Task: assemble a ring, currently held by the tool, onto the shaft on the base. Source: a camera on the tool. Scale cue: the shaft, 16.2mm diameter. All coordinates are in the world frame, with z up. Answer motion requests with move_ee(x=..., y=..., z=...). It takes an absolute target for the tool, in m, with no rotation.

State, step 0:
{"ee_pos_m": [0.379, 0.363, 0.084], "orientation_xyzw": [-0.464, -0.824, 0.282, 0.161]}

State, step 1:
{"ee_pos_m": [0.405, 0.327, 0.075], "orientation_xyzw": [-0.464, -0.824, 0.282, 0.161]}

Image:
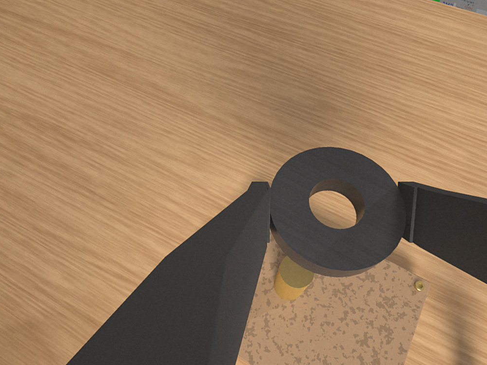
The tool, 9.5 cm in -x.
move_ee(x=0.310, y=0.327, z=0.075)
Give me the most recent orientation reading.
[-0.464, -0.824, 0.282, 0.161]
